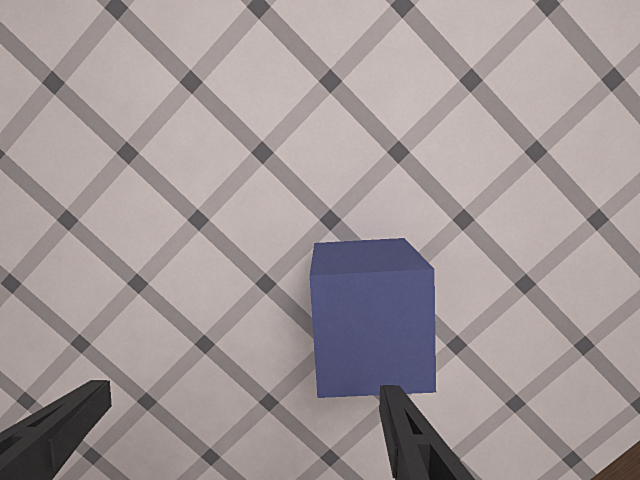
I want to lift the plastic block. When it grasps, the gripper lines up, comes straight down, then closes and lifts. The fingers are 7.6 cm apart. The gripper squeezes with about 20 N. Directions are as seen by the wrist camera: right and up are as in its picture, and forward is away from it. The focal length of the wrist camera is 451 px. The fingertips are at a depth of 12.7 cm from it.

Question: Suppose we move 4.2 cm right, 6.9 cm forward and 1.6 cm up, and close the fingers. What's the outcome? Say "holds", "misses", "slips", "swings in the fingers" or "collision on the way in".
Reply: holds

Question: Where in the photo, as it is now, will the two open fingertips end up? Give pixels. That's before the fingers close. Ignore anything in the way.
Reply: (280, 303) and (455, 306)

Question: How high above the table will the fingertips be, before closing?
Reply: 3.0 cm
